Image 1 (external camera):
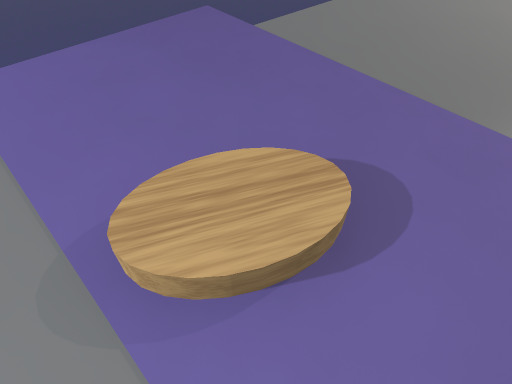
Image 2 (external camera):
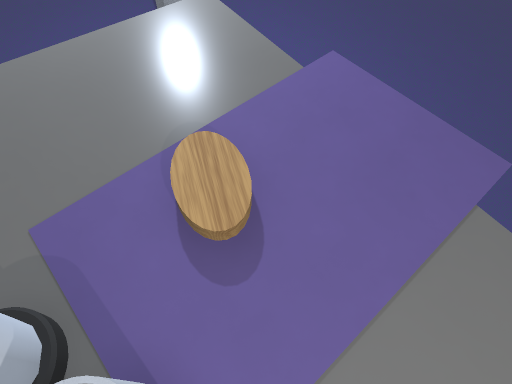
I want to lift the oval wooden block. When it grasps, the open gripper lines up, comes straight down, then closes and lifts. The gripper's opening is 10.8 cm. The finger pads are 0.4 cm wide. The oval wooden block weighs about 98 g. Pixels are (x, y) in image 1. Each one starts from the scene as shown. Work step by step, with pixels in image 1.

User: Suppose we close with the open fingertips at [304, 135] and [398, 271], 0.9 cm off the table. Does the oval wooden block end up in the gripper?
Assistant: Way in: clear.
The fingers overlap it by 1.2 cm from their tips.
They only catch its edge, so the first finger pushes it aside.
Answer: No

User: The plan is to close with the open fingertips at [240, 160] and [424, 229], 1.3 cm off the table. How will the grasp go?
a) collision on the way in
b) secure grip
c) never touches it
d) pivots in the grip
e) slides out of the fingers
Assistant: Way in: a finger hits the oval wooden block at [240, 149].
Answer: a
